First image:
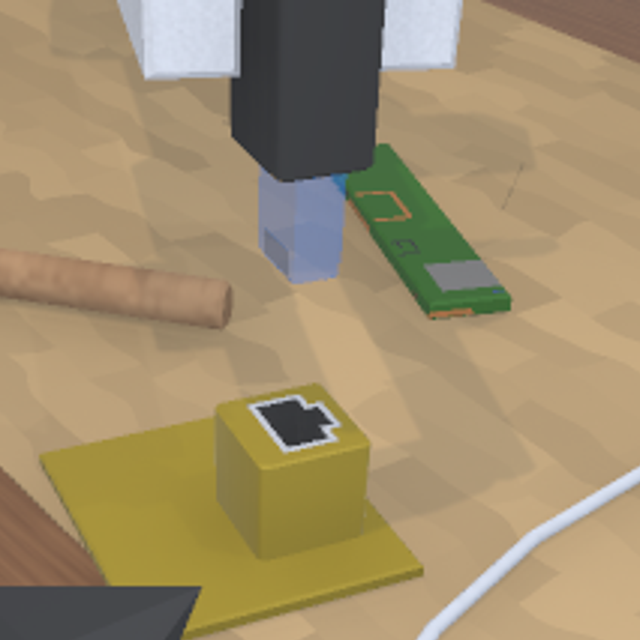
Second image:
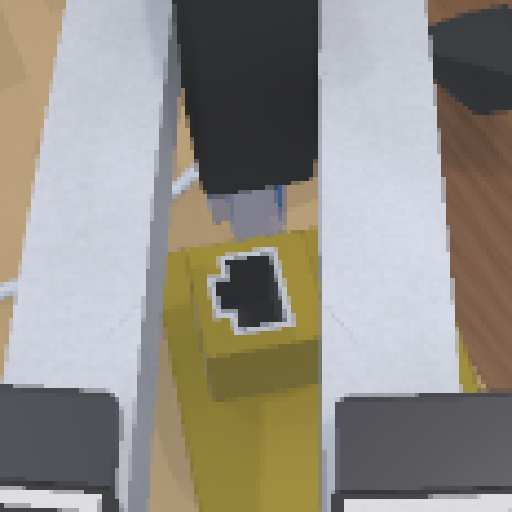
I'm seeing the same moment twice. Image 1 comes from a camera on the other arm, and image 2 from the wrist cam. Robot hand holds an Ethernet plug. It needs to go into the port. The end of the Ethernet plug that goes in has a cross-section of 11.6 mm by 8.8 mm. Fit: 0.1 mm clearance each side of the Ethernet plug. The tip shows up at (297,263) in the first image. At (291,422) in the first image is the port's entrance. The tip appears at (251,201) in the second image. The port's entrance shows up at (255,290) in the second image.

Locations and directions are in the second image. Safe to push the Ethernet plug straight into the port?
Yes. It's lined up and straight, so slide it straight in.
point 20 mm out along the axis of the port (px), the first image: (296,300)
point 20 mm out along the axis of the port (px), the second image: (251,221)
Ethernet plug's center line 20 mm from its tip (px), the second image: (247,111)
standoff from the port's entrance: 25.4 mm
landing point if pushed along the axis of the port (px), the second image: (256,291)
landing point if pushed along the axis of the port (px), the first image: (291,422)
